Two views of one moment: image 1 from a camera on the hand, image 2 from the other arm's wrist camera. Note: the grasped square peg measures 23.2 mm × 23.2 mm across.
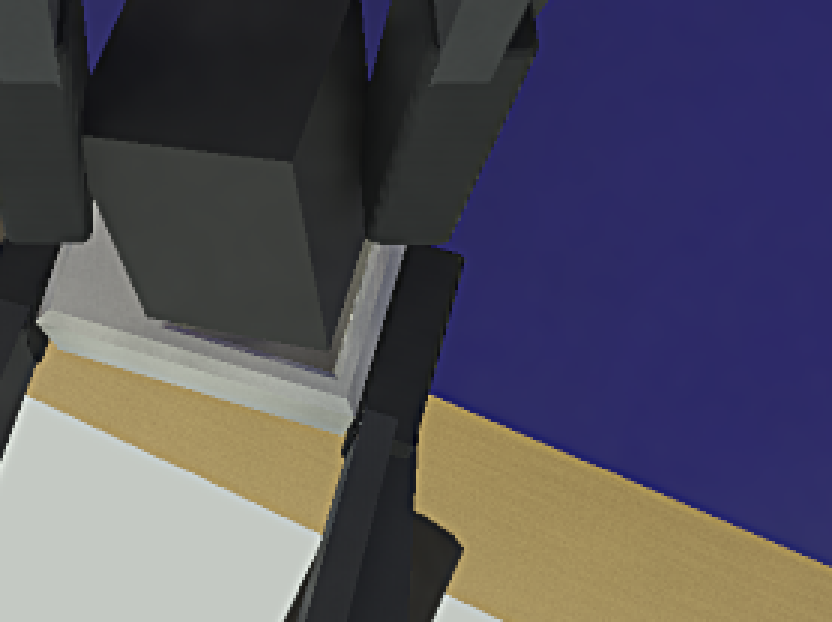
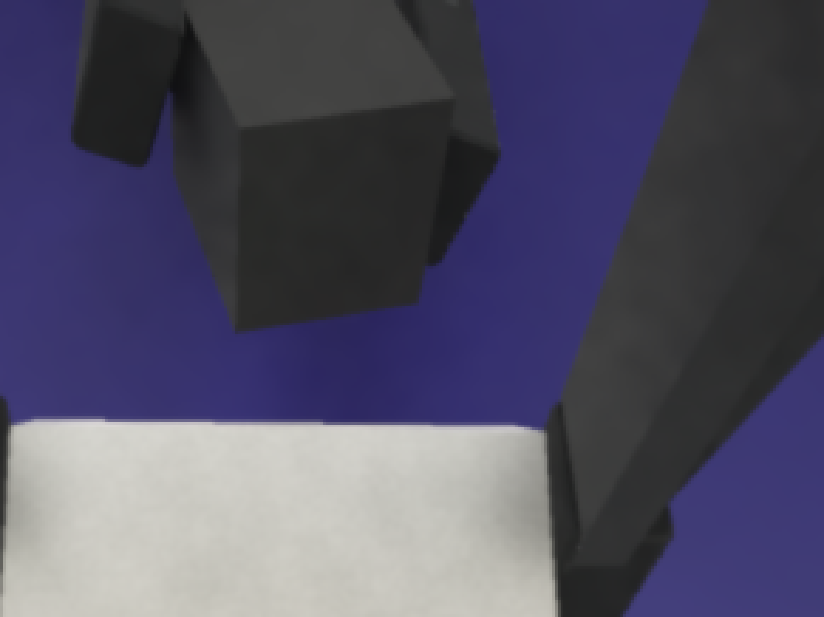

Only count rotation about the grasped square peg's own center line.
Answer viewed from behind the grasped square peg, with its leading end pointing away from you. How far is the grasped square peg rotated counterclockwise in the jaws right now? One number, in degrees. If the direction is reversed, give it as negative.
-19.4
